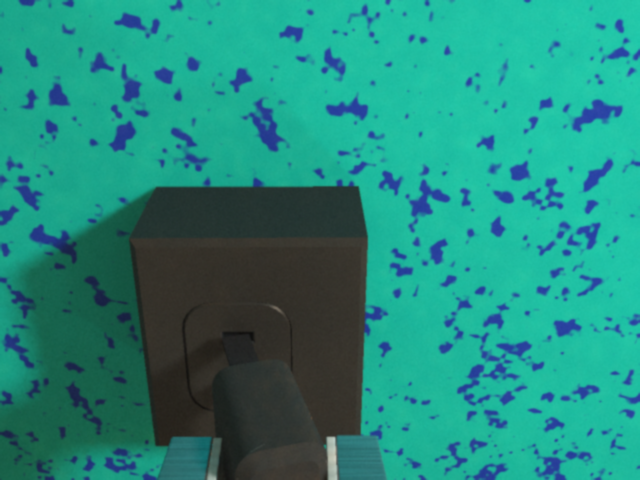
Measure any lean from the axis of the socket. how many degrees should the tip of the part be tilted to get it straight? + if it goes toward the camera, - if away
+5°
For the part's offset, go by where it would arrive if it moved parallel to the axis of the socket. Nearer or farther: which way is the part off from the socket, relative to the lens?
Nearer
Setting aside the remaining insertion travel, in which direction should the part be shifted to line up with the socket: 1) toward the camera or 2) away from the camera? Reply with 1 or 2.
2
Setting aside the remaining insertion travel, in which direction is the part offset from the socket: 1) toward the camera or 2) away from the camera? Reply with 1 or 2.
1
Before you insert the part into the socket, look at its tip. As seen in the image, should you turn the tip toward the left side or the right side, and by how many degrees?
The right side, 15 degrees
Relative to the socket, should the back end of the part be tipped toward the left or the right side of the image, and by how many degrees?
Toward the left side, 15 degrees
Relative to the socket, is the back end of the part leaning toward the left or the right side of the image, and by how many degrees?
Toward the right side, 15 degrees
